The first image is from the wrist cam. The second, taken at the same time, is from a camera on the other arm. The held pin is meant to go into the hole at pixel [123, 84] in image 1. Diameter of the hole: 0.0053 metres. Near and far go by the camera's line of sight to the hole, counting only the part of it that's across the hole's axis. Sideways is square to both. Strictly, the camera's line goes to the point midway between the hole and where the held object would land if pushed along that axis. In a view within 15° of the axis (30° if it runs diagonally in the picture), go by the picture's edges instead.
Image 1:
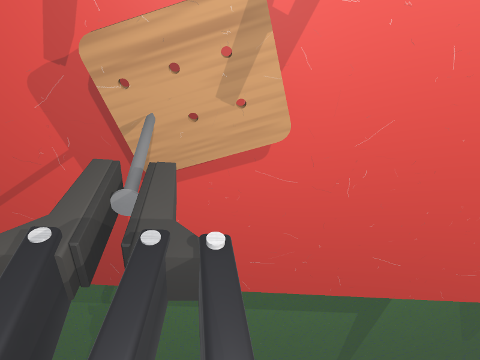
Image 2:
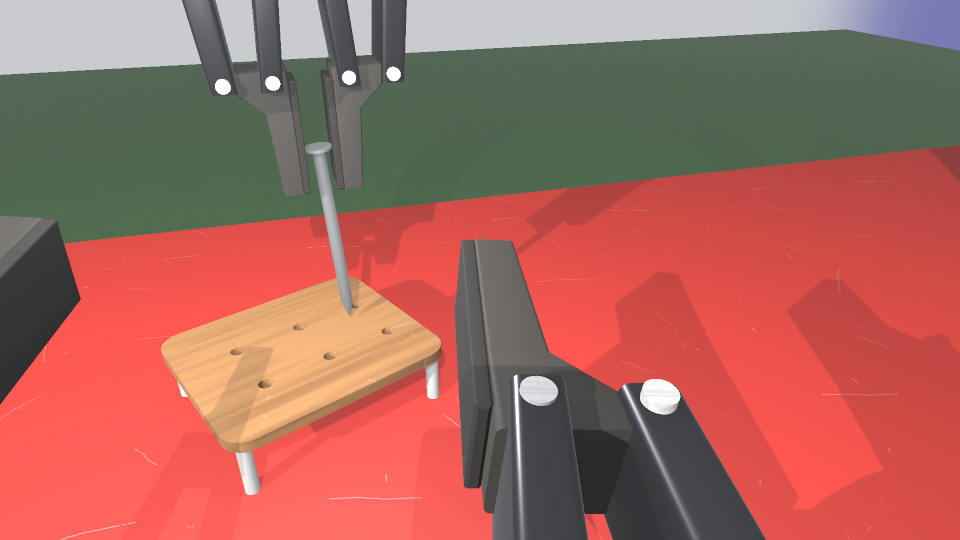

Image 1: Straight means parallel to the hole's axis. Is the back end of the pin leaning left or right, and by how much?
Right, 3°
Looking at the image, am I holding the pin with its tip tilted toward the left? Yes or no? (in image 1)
Yes
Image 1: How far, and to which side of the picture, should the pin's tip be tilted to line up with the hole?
3° to the right
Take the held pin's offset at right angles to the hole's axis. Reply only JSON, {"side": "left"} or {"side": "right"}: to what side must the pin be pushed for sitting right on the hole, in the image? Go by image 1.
{"side": "left"}
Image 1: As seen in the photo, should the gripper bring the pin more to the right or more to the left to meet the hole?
It should bring it more to the left.
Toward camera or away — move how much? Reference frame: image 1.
4.2 mm toward the camera.
